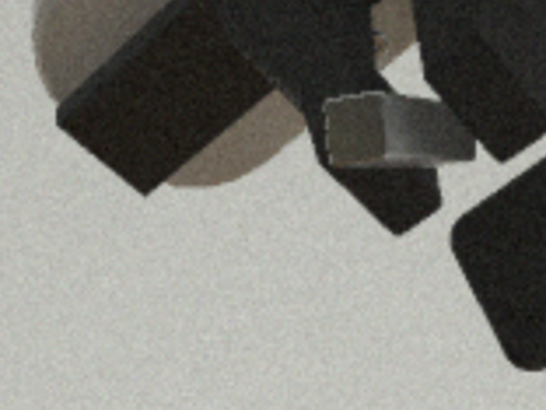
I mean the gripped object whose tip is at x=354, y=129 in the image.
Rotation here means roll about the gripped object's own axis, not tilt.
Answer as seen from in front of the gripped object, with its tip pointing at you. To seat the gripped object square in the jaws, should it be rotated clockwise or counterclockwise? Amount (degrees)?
counterclockwise, 26°
